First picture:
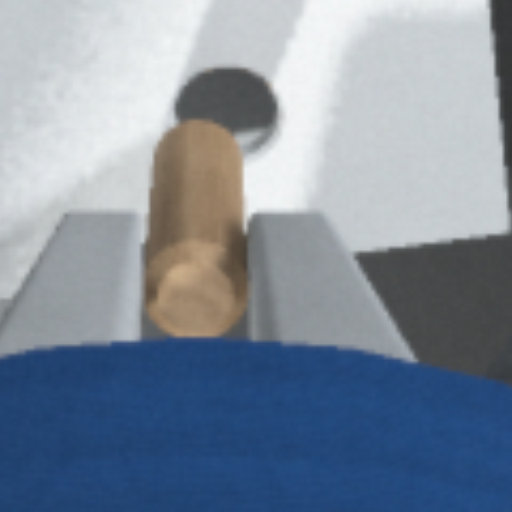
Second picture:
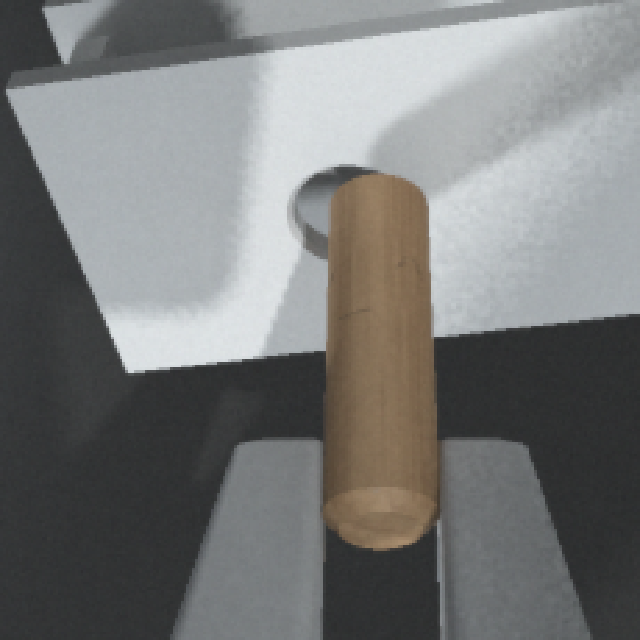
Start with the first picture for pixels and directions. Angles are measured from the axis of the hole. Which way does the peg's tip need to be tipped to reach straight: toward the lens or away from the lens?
Toward the lens, by 11°.
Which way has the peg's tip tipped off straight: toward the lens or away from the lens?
Away from the lens, by 11°.
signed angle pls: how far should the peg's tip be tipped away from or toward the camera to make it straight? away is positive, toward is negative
-11°
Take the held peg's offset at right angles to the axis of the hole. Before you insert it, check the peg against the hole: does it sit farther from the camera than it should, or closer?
Farther
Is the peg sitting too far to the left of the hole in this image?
Yes
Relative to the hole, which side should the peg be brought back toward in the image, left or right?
Right
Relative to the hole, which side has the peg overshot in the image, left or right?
Left
